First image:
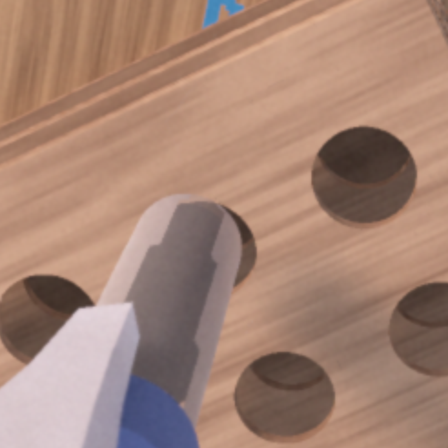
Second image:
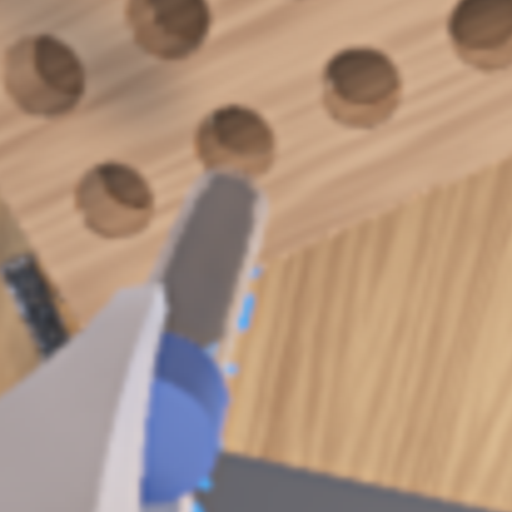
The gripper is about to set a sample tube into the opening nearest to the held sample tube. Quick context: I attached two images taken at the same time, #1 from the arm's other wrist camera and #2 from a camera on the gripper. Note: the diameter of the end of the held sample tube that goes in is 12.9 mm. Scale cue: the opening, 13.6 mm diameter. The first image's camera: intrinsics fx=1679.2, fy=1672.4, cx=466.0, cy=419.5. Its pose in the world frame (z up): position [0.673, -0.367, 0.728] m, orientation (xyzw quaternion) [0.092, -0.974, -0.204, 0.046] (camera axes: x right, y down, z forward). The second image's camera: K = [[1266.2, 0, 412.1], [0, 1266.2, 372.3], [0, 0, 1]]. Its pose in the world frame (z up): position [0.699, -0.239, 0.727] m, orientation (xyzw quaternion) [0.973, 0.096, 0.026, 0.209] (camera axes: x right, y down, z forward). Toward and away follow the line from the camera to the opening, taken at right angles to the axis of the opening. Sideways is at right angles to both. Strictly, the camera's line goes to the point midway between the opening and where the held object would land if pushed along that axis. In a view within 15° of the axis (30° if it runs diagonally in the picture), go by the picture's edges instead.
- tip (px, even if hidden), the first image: (188, 243)
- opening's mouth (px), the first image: (204, 251)
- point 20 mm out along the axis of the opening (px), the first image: (188, 304)
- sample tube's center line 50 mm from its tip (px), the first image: (132, 390)
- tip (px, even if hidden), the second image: (227, 204)
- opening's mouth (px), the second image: (235, 145)
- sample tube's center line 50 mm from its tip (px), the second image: (180, 336)
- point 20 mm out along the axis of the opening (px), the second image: (219, 178)
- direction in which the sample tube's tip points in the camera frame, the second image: [-0.01, -0.44, 0.90]
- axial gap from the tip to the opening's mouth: 14.4 mm
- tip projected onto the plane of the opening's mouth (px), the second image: (238, 179)
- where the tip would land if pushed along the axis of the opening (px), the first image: (199, 209)
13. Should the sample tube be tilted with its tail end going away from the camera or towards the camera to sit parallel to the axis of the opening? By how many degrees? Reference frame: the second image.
towards, 2°
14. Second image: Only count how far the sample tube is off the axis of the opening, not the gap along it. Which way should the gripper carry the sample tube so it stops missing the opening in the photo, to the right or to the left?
It should carry it to the left.
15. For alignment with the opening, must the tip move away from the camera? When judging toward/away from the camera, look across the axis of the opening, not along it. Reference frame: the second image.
no
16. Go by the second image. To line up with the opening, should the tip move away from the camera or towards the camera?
towards
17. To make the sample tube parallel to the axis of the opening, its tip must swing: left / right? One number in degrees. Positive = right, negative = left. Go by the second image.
1
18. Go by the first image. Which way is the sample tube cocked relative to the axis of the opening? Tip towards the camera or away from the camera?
away
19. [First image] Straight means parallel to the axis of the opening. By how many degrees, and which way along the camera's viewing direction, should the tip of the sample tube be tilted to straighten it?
2° toward the camera
